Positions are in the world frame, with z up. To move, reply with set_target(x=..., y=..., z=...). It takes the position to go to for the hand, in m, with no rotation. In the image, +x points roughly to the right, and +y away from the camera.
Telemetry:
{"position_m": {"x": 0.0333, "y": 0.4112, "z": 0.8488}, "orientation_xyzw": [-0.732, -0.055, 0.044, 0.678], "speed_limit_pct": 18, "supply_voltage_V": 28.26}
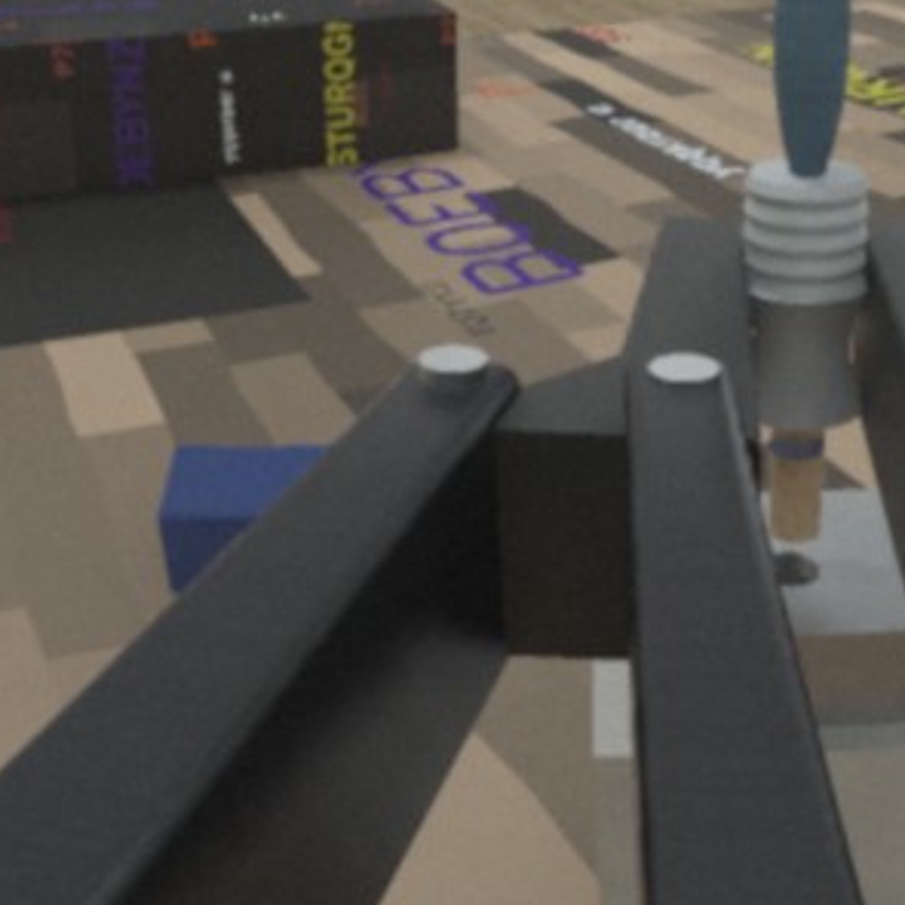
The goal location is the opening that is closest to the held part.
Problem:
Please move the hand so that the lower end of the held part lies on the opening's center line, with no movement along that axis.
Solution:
set_target(x=0.0330, y=0.4126, z=0.8488)
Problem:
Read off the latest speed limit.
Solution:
18%
